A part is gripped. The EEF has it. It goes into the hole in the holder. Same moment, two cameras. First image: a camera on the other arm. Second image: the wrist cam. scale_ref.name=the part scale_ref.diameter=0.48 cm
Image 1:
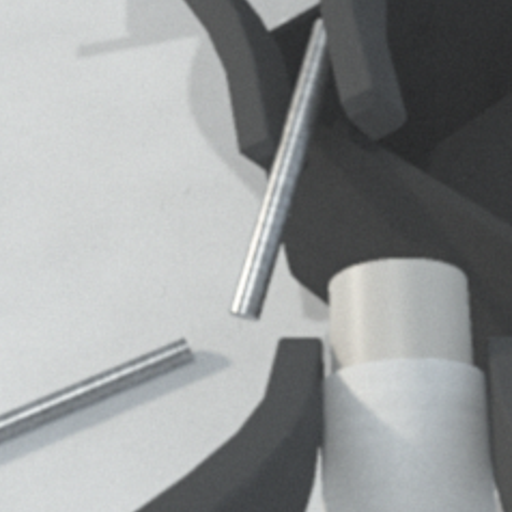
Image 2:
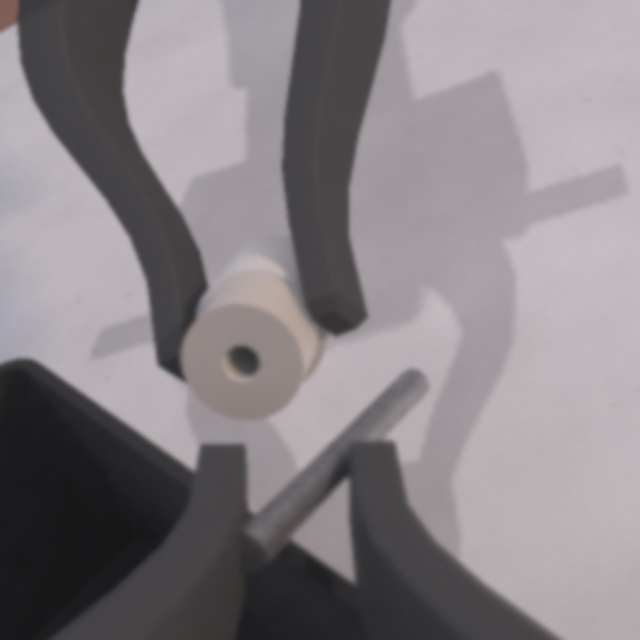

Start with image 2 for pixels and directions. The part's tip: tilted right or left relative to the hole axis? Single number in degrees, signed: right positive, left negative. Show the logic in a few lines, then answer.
Tip at x=414, y=383
50 mm back along its center line: x=247, y=552
If it were straight, that would be at x=376, y=564
The difference has a component of 122.6 px left
At about 9.18 px/mm, that's 122.6 / 9.18 = 13.4 mm
Its rear end leans asin(13.4 / 50) = 16° that way, so its tip points right
Answer: +16

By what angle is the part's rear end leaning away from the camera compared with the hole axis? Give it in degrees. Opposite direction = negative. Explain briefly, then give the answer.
Tip at x=414, y=383
50 mm back along its center line: x=247, y=552
If it were straight, that would be at x=376, y=564
The difference has a component of 50.0 px away from the camera
At about 7.91 px/mm, that's 50.0 / 7.91 = 6.3 mm
Its rear end leans asin(6.3 / 50) = 7° that way, so its tip points toward the camera
Answer: +7
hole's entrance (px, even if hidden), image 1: x=398, y=284
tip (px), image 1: x=244, y=316
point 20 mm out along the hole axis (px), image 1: x=392, y=157
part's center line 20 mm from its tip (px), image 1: x=280, y=193
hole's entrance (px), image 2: x=242, y=363
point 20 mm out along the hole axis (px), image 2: x=209, y=417
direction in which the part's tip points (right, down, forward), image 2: [0.46, -0.28, 0.84]
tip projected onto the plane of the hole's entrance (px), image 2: x=414, y=381
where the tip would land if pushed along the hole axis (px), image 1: x=244, y=321

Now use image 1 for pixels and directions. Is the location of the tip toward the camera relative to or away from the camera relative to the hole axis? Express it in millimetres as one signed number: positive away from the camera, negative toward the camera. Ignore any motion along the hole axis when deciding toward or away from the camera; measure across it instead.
+14.2
